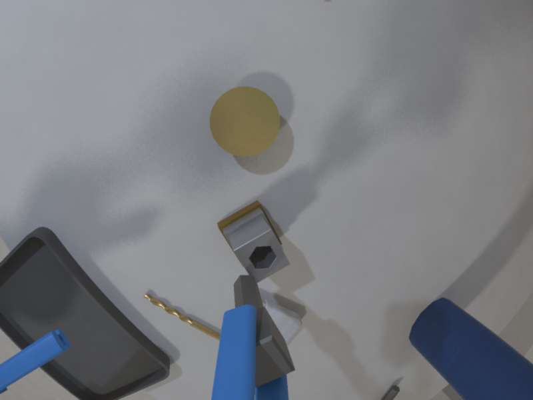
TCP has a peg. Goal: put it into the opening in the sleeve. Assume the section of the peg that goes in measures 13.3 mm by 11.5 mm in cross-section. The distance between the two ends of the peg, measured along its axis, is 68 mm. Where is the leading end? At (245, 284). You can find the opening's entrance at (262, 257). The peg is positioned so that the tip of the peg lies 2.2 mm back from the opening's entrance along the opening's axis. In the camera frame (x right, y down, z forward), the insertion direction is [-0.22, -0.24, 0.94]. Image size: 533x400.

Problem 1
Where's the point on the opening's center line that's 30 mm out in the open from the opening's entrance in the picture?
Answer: (278, 285)

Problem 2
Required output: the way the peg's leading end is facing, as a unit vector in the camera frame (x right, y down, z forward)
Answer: [-0.12, -0.13, 0.98]

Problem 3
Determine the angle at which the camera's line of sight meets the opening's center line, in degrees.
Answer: 28.7

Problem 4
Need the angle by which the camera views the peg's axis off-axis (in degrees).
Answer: 24.6

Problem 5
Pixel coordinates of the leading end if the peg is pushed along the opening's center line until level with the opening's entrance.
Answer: (245, 282)

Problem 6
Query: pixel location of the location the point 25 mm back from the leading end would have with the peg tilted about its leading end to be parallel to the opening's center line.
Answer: (254, 310)

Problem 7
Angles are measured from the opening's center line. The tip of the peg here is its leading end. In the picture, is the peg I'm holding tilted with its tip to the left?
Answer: No

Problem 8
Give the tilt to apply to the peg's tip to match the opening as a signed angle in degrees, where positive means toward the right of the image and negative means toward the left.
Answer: -3.4°

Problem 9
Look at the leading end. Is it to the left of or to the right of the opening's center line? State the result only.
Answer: left

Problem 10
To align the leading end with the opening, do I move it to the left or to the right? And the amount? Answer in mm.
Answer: 14 mm right

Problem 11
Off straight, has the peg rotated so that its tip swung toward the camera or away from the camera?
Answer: Away from the camera

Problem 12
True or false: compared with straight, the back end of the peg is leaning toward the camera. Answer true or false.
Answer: true

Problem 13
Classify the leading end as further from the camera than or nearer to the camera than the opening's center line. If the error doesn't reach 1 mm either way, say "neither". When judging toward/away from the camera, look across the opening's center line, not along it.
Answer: further

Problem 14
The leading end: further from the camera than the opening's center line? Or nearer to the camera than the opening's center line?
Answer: further
